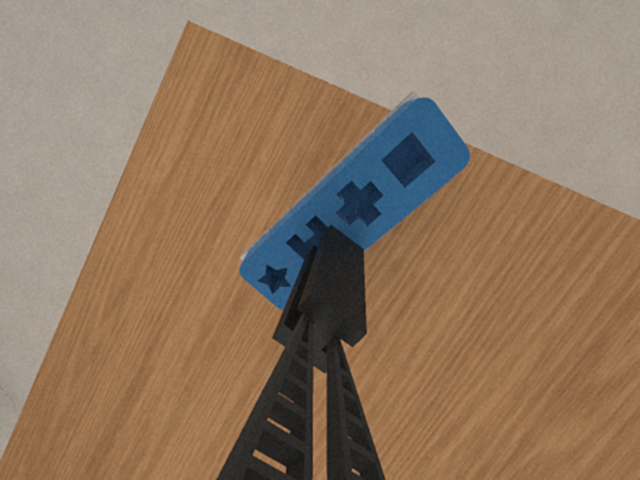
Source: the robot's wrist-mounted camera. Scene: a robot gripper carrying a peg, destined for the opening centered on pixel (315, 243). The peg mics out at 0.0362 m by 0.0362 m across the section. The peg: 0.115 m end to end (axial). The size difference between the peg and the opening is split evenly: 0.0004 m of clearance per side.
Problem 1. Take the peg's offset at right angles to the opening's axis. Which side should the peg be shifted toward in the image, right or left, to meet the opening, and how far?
Left, 17.1 mm
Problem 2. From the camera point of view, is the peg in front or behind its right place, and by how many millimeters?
Behind, 7.2 mm
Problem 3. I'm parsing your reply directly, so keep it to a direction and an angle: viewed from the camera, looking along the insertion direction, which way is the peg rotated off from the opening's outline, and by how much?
counterclockwise 10.0°
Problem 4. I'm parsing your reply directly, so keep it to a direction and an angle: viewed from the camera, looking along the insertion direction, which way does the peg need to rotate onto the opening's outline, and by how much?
clockwise 10.0°
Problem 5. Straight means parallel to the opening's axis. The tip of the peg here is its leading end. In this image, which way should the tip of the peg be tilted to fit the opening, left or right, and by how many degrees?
Left, 7.0 degrees
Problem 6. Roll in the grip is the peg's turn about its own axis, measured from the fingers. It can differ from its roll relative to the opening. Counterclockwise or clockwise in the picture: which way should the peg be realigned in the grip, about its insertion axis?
clockwise
